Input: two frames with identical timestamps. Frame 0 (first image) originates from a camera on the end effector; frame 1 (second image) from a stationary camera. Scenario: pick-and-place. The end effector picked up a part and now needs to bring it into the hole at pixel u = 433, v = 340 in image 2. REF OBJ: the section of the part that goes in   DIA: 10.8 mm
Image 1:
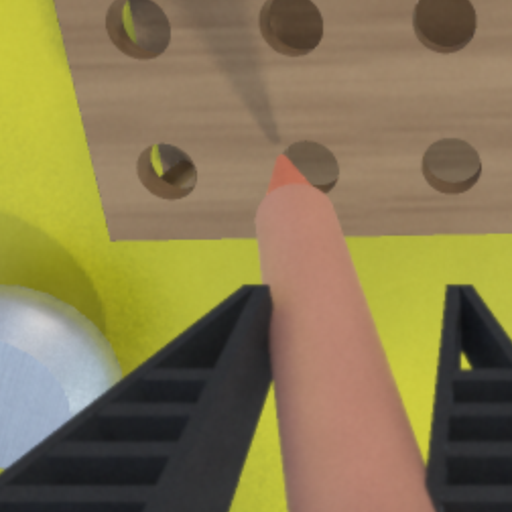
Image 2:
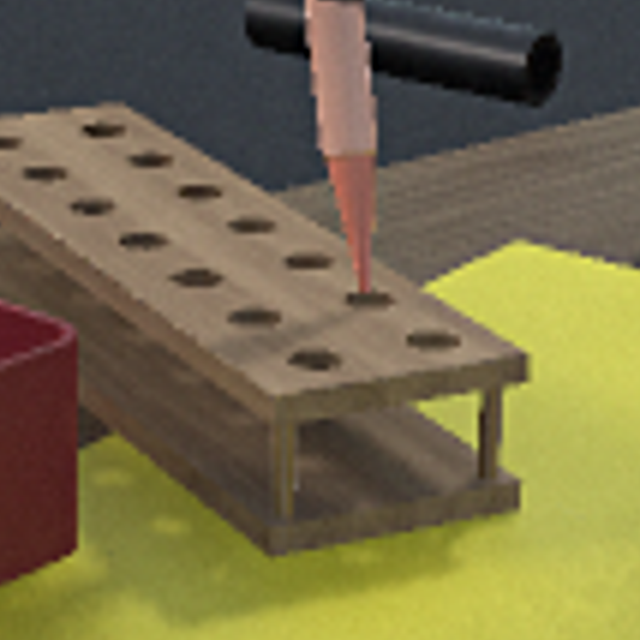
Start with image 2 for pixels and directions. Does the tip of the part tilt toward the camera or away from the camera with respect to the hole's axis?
Toward
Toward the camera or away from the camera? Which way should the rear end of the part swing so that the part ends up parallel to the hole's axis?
Toward
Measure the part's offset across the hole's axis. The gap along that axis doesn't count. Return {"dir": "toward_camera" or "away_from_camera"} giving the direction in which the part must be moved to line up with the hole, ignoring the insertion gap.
{"dir": "toward_camera"}
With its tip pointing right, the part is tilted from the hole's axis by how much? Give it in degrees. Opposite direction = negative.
9
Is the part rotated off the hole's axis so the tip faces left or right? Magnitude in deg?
Right, 9 deg
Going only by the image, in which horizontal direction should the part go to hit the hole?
Rightward
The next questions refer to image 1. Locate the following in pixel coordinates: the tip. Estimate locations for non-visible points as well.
(281, 159)
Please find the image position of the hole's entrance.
(167, 172)
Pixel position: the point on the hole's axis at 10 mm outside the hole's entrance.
(146, 189)
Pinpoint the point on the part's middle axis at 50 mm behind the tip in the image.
(307, 271)
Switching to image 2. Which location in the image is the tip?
(365, 292)
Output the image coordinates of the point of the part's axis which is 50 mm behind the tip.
(340, 67)
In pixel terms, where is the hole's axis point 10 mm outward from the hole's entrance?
(435, 297)
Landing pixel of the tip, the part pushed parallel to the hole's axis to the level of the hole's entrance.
(365, 307)
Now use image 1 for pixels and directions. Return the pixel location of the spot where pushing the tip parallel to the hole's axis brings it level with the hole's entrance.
(286, 153)
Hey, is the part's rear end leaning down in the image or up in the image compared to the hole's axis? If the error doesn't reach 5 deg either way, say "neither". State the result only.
neither
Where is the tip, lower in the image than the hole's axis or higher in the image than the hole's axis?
Higher
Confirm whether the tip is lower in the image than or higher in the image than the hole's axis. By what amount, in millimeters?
Higher, 3.9 mm
